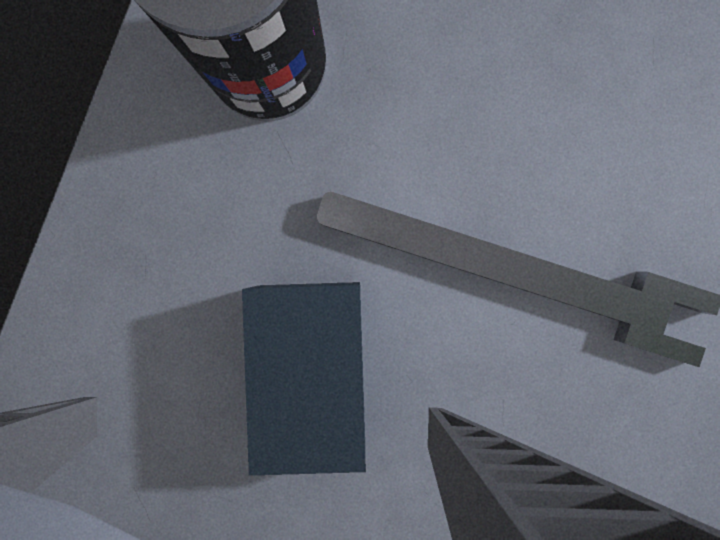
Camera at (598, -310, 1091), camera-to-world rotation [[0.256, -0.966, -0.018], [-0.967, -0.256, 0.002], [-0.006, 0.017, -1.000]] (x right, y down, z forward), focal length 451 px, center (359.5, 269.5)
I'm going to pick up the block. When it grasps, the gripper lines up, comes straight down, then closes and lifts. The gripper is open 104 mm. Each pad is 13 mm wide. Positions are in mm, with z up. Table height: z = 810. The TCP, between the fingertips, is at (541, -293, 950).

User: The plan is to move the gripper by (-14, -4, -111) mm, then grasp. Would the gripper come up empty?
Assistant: No
